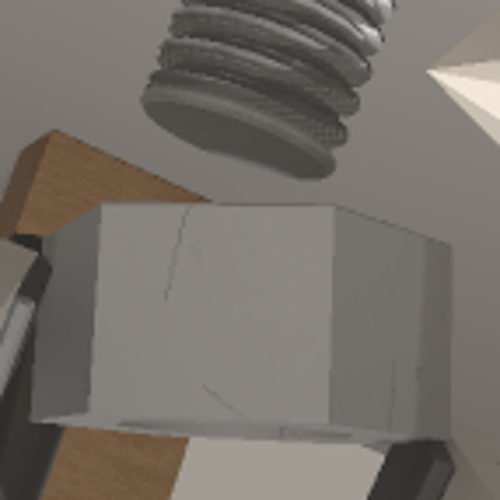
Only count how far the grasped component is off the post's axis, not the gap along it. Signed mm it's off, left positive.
-3.8 mm
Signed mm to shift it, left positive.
3.8 mm
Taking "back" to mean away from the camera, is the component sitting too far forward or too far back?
too far forward
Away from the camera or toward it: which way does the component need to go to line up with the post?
away
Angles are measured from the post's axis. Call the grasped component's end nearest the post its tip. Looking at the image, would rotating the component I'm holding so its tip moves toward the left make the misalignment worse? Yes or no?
Yes
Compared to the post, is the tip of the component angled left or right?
Left.
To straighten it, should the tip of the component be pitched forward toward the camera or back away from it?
The tip should be pitched forward toward the camera.
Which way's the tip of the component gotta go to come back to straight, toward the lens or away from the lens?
Toward
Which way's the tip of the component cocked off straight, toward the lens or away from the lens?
Away
